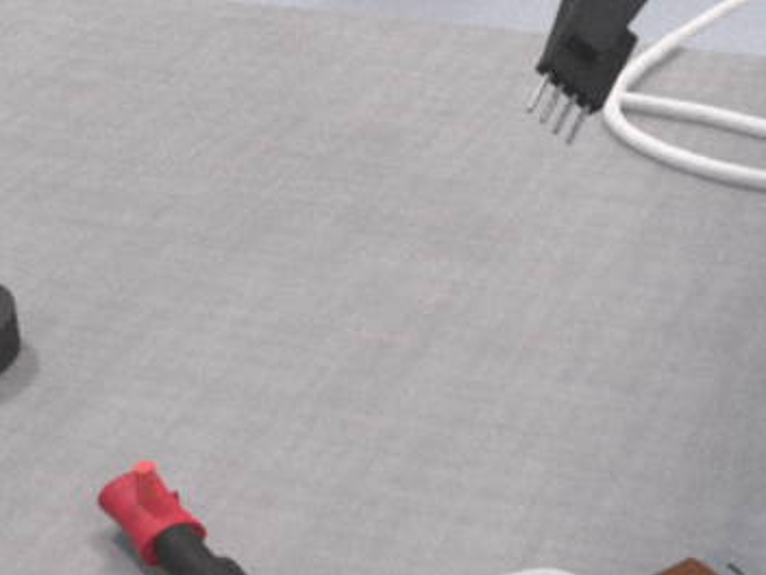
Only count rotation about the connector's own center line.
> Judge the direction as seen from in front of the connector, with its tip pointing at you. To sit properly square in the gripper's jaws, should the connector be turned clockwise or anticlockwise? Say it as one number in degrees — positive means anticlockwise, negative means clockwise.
8
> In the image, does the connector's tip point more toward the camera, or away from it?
toward
